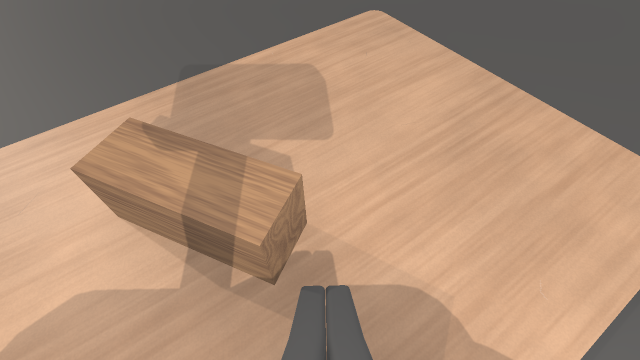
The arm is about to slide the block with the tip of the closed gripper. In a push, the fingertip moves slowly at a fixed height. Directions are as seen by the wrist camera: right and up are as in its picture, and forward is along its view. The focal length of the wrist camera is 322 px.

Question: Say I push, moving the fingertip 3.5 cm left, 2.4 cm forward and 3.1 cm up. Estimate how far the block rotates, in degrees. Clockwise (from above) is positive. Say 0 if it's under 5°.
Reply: -9
